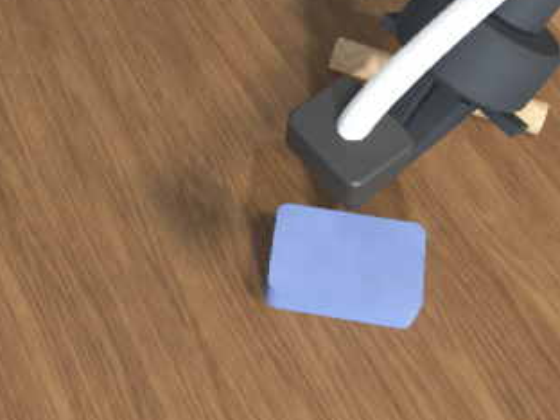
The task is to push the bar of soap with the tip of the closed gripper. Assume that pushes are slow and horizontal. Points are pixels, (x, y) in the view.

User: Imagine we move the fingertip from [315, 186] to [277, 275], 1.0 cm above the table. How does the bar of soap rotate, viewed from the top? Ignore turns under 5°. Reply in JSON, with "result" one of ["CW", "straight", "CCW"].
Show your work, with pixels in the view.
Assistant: In the view, it goes mostly down.
The center of mass is at [344, 265].
The push's line passes left of the center of mass.
Pushing down, left of the center of mass, turns it counterclockwise.
Answer: {"result": "CCW"}
